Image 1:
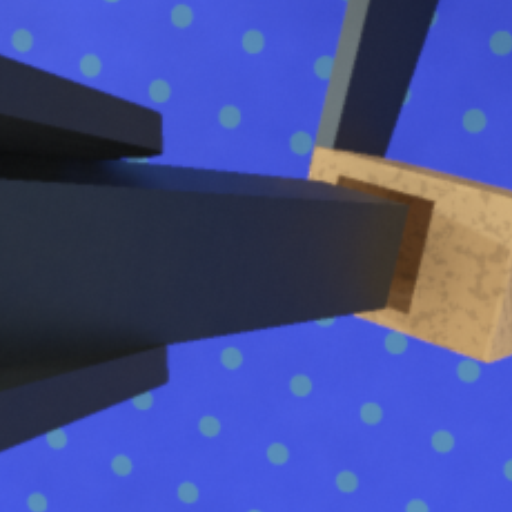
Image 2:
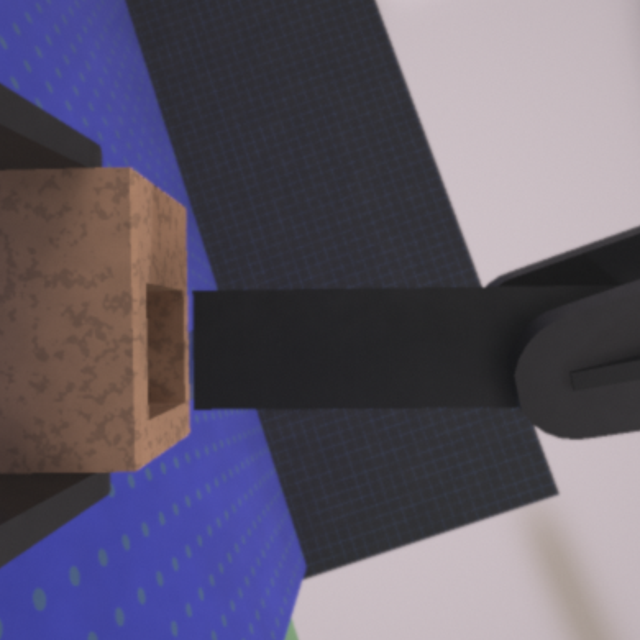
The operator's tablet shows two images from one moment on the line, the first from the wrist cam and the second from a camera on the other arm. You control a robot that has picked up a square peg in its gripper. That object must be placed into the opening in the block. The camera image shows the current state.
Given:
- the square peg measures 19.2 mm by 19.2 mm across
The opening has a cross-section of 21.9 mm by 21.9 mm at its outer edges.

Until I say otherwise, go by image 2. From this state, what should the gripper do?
It's lined up and straight, so slide it straight in.

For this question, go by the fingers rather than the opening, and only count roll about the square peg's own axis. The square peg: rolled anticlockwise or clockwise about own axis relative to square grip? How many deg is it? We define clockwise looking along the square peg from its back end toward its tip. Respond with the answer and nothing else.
16.2 degrees clockwise
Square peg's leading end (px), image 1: (353, 243)
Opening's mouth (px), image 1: (372, 243)
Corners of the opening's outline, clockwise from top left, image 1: (338, 174), (435, 201), (408, 314), (314, 282)
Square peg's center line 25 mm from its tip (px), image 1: (265, 245)
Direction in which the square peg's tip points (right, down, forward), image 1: [0.42, -0.01, 0.91]
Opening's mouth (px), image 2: (167, 348)
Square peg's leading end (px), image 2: (206, 347)
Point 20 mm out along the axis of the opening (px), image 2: (280, 347)
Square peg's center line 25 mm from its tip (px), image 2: (348, 346)
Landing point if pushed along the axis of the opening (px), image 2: (167, 348)
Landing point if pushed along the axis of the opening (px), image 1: (372, 243)
